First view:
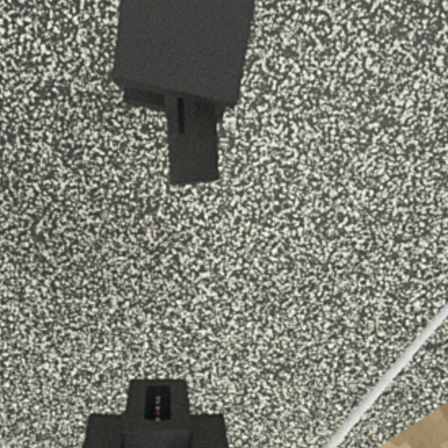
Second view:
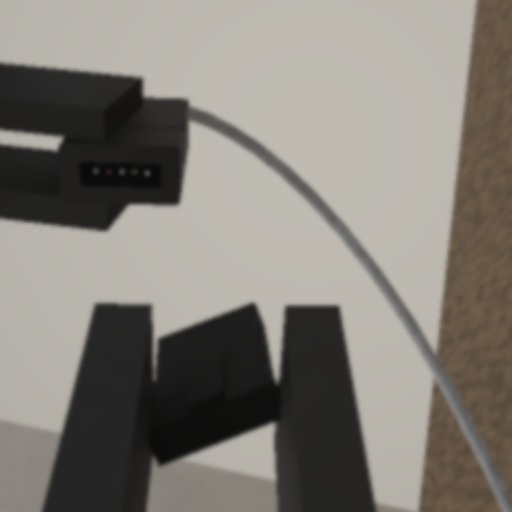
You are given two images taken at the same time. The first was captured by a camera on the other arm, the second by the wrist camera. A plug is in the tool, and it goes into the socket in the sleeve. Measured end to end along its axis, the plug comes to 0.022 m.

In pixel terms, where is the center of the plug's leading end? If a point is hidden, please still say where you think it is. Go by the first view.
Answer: [193, 183]

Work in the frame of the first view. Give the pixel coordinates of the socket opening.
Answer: [158, 401]

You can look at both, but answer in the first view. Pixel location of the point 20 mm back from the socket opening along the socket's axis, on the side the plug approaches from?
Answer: [160, 306]

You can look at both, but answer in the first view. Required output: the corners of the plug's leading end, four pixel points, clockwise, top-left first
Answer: [169, 185], [198, 181], [220, 181], [188, 185]

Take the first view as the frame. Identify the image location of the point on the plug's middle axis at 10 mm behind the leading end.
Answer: [191, 135]

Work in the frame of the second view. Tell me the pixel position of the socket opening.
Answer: [120, 175]

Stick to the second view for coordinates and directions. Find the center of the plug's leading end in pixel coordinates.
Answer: [211, 332]

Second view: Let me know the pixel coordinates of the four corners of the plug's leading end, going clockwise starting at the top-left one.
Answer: [156, 337], [254, 300], [266, 327], [168, 364]

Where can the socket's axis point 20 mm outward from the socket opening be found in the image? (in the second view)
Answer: [104, 221]

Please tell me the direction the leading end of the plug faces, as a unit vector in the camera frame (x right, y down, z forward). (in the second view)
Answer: [-0.15, -0.27, 0.95]

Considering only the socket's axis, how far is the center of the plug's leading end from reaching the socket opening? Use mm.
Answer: 43 mm

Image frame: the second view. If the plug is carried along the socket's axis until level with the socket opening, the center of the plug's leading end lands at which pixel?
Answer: [217, 206]

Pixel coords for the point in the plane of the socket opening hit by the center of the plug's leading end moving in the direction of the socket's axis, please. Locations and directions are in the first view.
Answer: [185, 367]

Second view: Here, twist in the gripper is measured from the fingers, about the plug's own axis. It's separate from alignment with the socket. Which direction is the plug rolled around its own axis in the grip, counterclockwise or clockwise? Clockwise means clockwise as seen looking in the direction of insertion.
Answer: Counterclockwise

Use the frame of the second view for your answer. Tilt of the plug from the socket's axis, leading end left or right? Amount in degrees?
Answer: 2.1 deg left

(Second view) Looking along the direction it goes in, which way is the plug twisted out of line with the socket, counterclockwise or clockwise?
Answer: It's twisted 22.0° counterclockwise out of line.

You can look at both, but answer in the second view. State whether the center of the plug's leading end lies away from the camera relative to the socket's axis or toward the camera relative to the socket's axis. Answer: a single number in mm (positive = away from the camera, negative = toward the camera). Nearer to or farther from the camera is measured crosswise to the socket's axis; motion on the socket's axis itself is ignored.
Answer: 3

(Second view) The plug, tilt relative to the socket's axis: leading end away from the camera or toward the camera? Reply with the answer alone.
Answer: Away

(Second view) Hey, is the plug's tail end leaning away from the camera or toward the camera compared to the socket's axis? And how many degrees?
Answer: 5.5 deg toward

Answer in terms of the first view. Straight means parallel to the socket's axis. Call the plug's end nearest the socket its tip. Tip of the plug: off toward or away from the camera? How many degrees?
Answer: Toward, 2.8°

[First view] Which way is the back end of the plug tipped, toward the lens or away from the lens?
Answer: Away from the lens
